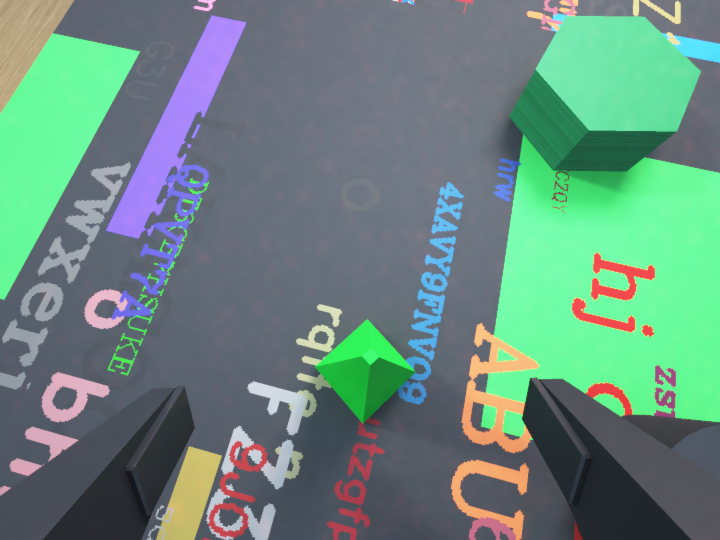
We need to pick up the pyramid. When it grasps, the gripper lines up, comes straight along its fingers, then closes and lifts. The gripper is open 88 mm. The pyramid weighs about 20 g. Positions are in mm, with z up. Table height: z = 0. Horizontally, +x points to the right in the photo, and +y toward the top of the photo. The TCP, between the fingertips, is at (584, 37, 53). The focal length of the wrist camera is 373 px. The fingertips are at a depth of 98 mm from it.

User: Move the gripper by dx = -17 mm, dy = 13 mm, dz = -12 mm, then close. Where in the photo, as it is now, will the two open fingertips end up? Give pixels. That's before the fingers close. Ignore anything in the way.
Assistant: (156, 358) and (446, 351)

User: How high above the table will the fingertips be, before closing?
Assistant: 41 mm

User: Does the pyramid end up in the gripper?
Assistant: Yes
